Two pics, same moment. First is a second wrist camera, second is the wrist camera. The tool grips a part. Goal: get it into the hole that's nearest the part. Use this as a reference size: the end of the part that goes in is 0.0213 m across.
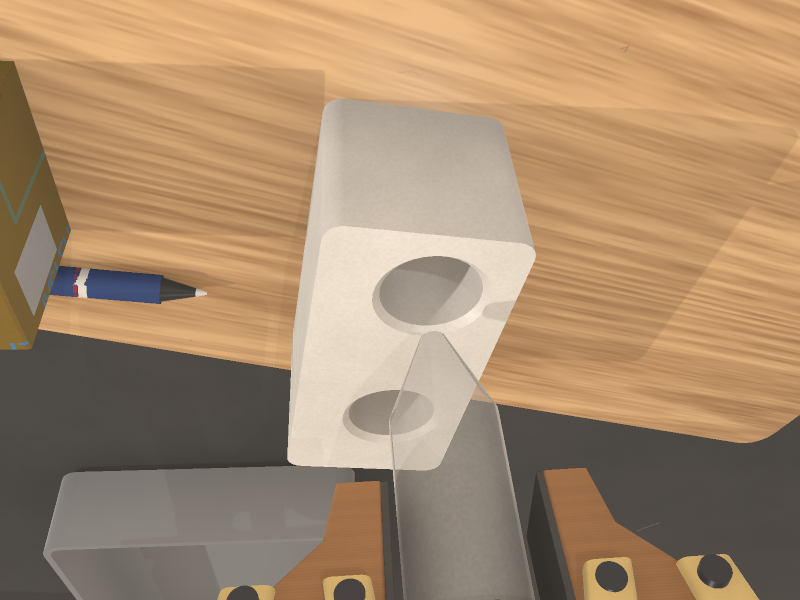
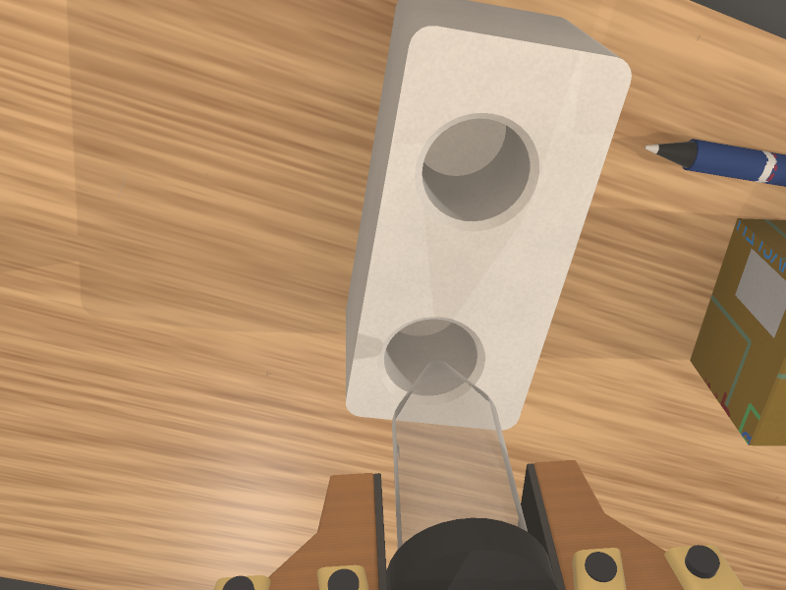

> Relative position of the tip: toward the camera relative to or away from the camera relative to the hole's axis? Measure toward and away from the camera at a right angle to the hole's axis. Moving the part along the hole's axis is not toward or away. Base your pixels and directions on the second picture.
toward

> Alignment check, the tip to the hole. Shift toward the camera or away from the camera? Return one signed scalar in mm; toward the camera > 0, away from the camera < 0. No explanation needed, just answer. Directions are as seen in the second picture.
-4

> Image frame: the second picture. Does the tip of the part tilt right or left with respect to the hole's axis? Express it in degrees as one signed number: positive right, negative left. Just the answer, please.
+1

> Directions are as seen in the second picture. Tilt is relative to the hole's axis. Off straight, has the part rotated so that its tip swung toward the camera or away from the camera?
Away from the camera
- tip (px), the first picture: (432, 338)
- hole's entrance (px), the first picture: (431, 298)
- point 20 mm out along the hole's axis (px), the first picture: (441, 375)
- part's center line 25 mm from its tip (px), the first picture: (447, 446)
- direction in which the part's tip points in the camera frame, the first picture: [-0.08, -0.78, 0.62]
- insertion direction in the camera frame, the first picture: [-0.06, -0.75, 0.66]
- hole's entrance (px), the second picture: (431, 362)
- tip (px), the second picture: (437, 370)
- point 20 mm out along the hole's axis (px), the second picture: (440, 418)
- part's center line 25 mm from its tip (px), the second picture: (448, 443)
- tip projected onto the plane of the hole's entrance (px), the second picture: (433, 349)
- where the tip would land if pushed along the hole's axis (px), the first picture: (429, 309)

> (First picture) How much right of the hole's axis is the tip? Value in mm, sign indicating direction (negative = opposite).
-1

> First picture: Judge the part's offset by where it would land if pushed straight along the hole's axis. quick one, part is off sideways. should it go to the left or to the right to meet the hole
to the right
